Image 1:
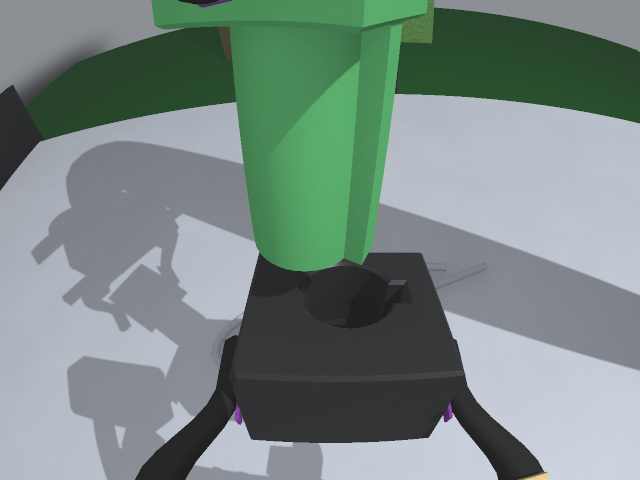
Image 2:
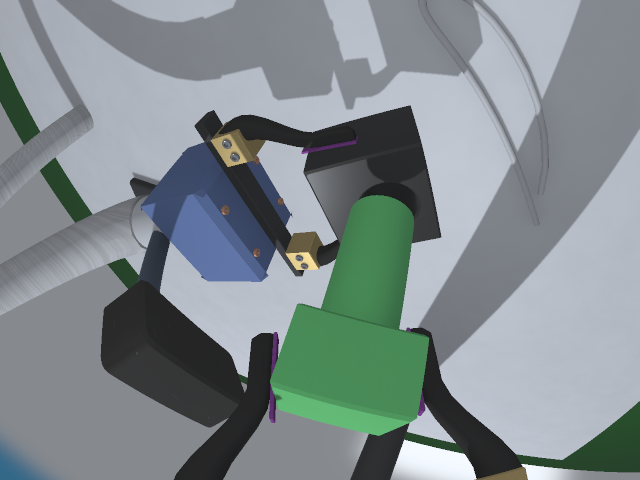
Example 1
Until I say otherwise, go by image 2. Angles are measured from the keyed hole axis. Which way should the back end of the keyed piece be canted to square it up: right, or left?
It should be canted right.
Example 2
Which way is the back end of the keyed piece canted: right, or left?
It's canted left.
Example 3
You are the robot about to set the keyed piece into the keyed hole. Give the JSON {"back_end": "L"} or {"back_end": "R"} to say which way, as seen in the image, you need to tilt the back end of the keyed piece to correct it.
{"back_end": "R"}
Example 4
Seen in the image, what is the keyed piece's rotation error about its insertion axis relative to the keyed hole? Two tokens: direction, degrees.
clockwise 27
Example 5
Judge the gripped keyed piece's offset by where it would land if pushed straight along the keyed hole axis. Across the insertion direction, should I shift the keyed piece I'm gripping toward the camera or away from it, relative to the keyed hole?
I should shift it away from the camera.
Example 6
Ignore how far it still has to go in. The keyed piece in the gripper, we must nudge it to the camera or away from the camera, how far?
Away from the camera, 11.5 mm.
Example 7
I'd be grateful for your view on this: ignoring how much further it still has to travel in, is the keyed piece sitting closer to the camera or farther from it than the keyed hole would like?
closer
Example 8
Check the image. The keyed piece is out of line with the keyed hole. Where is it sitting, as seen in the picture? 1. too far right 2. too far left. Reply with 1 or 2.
2
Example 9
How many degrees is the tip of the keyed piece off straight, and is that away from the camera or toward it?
3°, toward the camera
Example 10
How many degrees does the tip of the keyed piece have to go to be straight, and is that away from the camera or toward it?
3°, away from the camera
